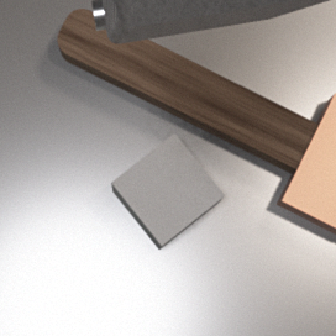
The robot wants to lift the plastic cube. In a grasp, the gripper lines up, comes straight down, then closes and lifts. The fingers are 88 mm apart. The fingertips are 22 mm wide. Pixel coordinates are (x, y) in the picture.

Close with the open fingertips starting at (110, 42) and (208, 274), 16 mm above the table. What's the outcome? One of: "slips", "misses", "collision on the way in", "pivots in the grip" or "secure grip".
secure grip
